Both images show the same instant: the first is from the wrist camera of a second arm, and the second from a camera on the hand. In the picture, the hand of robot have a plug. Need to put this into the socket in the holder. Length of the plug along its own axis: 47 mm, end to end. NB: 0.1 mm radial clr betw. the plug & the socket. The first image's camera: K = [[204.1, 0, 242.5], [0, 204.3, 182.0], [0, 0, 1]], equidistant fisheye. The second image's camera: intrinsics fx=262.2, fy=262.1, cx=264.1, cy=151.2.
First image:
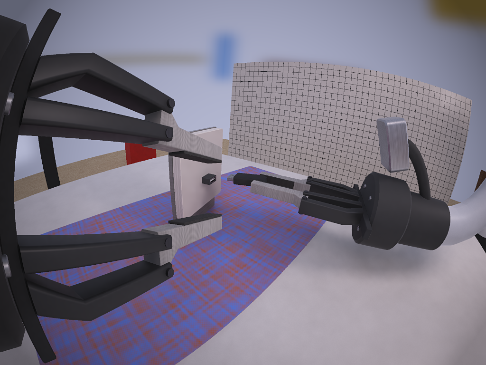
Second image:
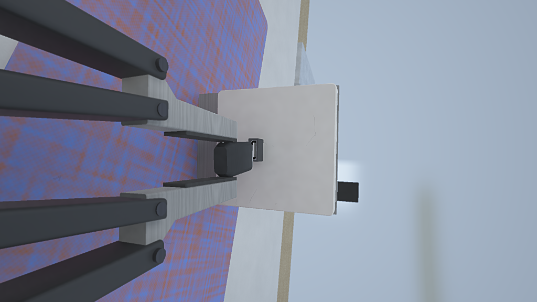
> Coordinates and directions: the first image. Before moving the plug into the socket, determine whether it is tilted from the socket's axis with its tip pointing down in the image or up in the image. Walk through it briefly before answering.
Tip at x=228, y=177
30 mm back along its center line: x=252, y=180
If it were straight, that would be at x=251, y=182
The difference has a component of 2.3 px up in the image
At about 0.84 px/mm, that's 2.3 / 0.84 = 2.7 mm
Its back end leans asin(2.7 / 30) = 5° that way, so its tip points down in the image
Answer: down
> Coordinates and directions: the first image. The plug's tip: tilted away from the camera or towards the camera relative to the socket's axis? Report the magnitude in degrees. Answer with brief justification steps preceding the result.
If it were straight, the plug would be seen about 68° from end-on
It's seen about 69° from end-on
Its back end leans 69 - 68 = 1° away from the camera, so its tip points towards the camera
Answer: towards, 1°
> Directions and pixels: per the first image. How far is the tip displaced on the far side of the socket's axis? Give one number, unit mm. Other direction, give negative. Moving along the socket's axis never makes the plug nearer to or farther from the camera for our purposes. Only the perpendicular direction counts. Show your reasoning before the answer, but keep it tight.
The first image: tip at x=228, y=177, socket at x=212, y=179
The second image: tip at x=249, y=155, socket at x=253, y=149
Let g be the gap along the axis, d the offset away from the first image's camera, and s the offset downward in the first image
s ≈ -7.0 mm
In the first image it looks 18.7 mm out along the axis: 0.9 g + 0.44 d + 0.01 s = 18.7
In the second image it looks 3.8 mm across the axis (down is positive): 0.93 d - 0.38 s = 3.8
Solving: g = 20.3 mm, d = 1.2 mm
Answer: 1.2
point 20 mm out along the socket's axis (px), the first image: x=227, y=183
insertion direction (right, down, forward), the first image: [-0.93, -0.20, 0.31]
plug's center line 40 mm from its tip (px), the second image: x=225, y=159
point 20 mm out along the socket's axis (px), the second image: x=242, y=149
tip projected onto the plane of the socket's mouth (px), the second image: x=260, y=155
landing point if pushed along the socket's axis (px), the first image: x=214, y=174
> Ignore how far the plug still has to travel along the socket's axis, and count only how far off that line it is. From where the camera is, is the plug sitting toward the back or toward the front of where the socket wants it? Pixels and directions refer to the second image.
front
